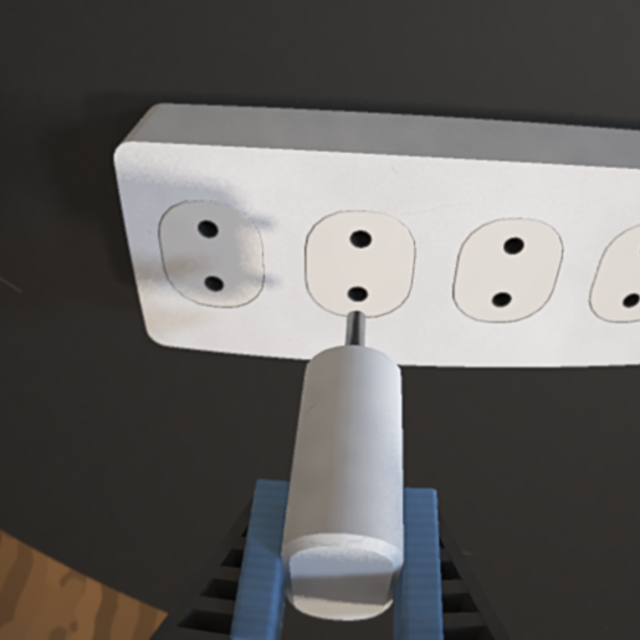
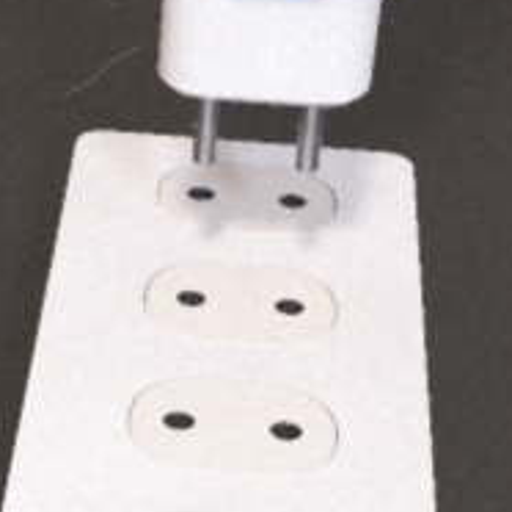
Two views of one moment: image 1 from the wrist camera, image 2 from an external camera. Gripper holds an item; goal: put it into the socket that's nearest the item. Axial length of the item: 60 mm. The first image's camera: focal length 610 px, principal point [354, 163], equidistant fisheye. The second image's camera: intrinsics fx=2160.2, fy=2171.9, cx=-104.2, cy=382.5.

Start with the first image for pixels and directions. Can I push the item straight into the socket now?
Yes. It's lined up and straight, so slide it straight in.
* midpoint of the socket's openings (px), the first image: [359, 267]
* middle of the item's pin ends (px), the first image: [354, 345]
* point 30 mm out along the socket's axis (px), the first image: [354, 345]
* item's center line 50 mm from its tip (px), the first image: [343, 537]
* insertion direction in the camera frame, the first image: [0.04, -0.47, 0.88]
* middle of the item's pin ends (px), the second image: [254, 165]
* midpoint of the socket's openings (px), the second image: [240, 302]
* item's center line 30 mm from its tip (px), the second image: [269, 16]
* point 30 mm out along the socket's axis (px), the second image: [254, 166]
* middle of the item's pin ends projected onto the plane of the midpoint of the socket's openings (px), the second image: [240, 302]
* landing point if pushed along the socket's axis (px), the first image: [359, 267]
